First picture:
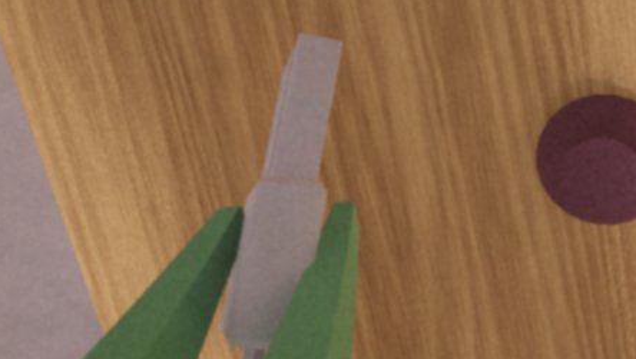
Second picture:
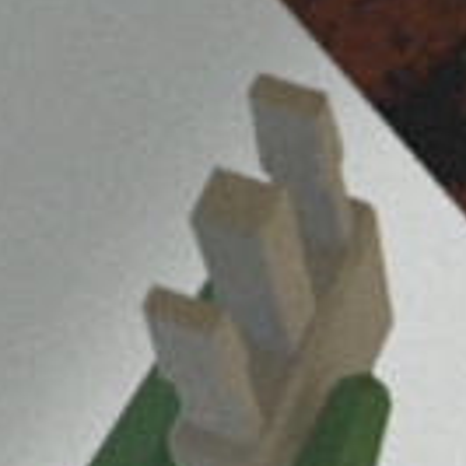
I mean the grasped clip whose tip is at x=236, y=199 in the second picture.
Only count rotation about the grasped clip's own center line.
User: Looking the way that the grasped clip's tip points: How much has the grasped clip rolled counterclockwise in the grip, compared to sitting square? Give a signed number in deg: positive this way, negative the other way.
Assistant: -25
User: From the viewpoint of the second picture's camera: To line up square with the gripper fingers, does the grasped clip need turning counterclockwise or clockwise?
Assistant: Clockwise
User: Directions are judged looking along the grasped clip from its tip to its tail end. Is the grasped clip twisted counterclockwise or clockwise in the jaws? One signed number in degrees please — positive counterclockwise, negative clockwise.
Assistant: +25
